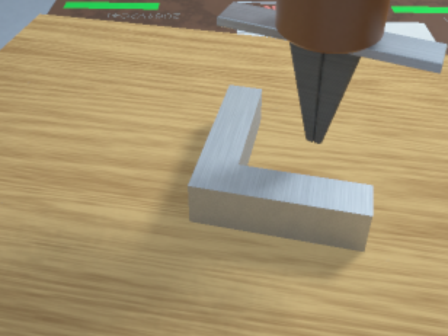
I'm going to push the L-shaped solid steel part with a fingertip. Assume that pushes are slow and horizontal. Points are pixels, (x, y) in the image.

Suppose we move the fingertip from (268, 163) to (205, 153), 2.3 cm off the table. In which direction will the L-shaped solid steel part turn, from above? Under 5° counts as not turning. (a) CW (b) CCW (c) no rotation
c
